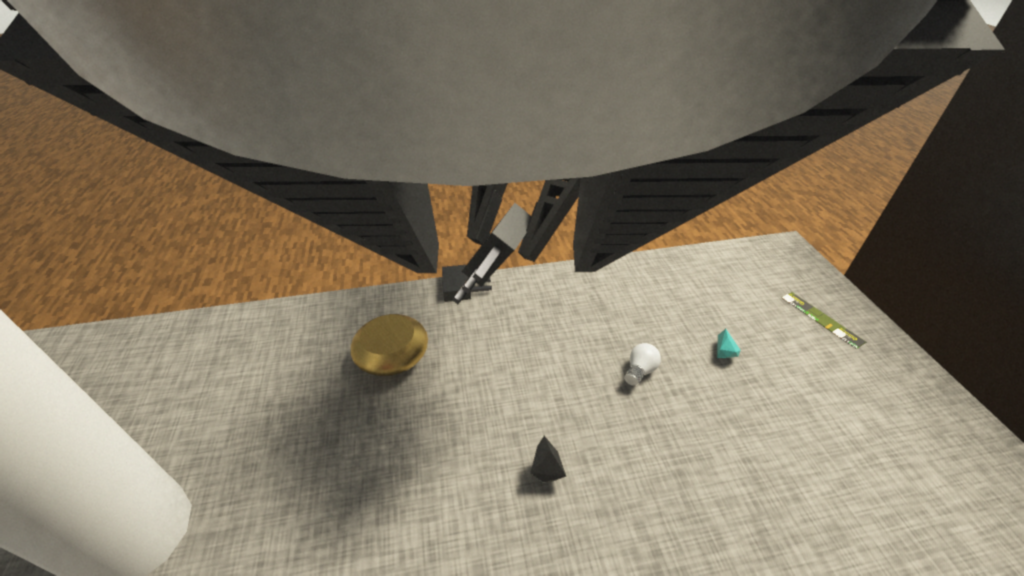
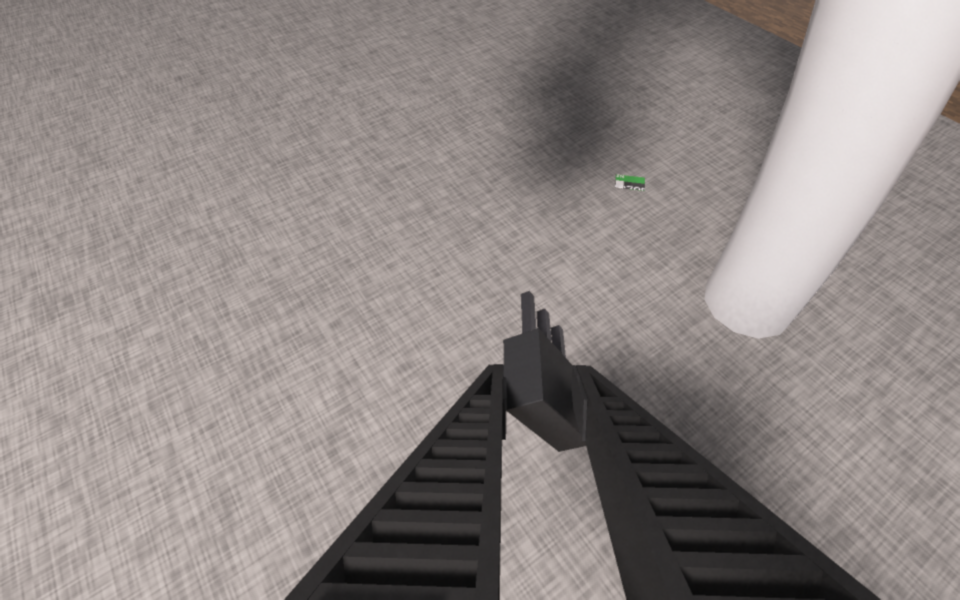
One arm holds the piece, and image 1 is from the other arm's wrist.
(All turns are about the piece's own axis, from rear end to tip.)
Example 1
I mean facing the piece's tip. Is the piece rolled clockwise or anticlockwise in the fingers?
Clockwise
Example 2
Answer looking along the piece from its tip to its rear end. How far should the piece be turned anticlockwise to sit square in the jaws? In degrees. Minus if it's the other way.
30
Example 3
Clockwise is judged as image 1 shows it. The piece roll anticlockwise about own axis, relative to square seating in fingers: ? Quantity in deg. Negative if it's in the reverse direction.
-30
